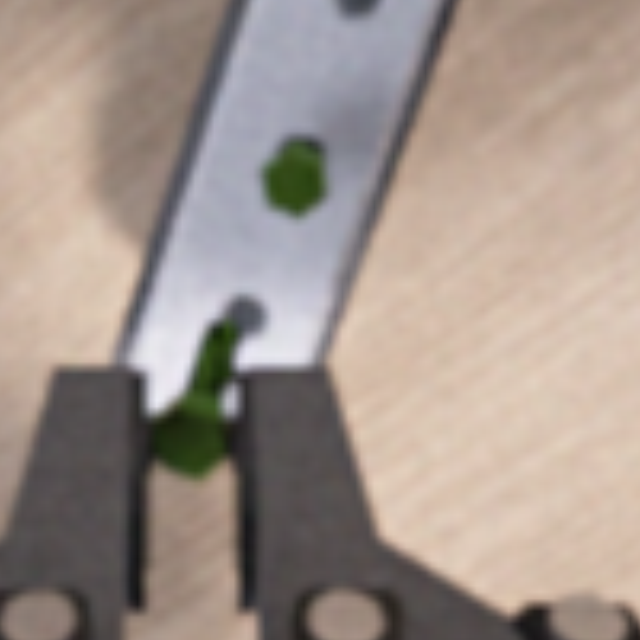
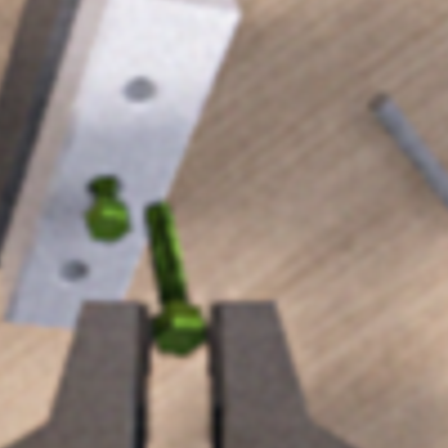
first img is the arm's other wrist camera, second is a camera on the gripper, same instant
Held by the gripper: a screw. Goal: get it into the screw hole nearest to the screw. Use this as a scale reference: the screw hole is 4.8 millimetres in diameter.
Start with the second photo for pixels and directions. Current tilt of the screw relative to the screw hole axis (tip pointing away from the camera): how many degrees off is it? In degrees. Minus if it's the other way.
0
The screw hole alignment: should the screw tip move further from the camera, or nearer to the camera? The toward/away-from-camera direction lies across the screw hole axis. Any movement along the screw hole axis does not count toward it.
Nearer
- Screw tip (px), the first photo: [222, 335]
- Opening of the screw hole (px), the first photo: [245, 317]
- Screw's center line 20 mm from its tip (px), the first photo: [190, 440]
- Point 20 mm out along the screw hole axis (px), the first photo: [220, 407]
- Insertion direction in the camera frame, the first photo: [0.15, -0.17, 0.97]
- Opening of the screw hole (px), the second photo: [139, 92]
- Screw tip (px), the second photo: [157, 210]
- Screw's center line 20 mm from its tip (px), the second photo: [180, 335]
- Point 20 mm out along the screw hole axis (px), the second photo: [158, 194]
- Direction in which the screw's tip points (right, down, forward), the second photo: [-0.15, -0.56, 0.82]
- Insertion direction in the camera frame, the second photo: [-0.15, -0.56, 0.82]
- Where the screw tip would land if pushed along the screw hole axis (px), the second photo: [141, 124]
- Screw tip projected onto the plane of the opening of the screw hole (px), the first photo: [244, 266]
